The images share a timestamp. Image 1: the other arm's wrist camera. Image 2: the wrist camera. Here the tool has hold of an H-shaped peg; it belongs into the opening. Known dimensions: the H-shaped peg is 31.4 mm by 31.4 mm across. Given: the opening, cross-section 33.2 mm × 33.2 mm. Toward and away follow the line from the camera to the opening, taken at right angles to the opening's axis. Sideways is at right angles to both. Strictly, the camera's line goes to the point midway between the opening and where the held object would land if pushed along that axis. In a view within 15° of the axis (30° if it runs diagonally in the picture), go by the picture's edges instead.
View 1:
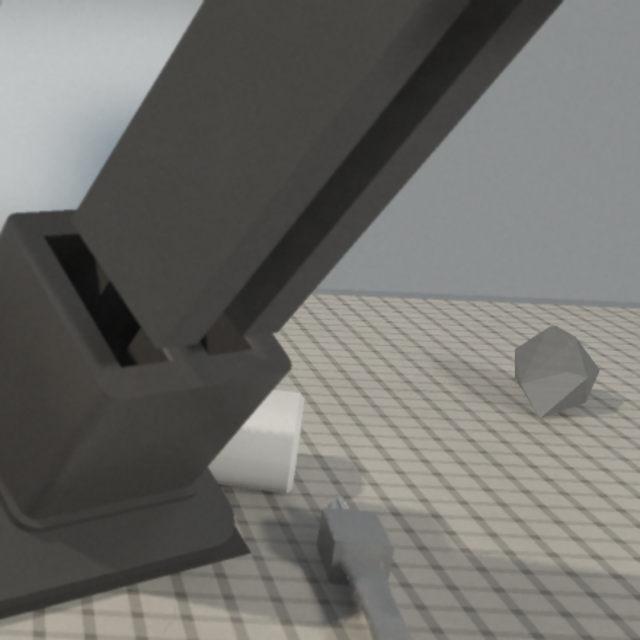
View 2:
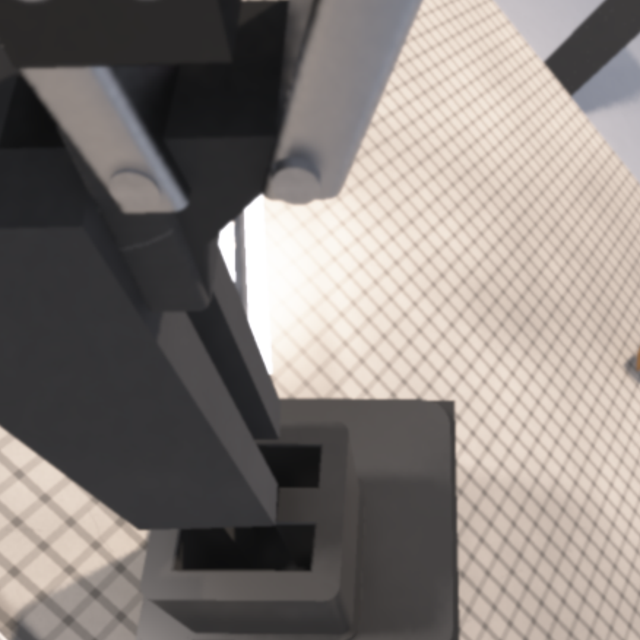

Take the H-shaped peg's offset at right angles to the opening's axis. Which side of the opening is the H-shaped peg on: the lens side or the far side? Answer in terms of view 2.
the far side
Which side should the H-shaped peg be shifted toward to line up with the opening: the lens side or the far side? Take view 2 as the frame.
the lens side
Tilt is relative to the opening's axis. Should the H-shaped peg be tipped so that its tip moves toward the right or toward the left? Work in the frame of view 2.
Its tip should move toward the left.
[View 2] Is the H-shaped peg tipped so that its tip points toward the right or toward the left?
Its tip points toward the right.
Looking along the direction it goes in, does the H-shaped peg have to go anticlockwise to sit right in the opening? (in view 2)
No
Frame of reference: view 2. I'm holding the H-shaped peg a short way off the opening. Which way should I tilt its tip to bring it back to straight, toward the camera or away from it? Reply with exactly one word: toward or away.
toward
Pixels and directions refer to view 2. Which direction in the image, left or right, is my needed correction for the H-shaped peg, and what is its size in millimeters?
Right, 2.6 mm
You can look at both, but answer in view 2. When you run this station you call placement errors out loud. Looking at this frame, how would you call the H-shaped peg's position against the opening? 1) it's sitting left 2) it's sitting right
1
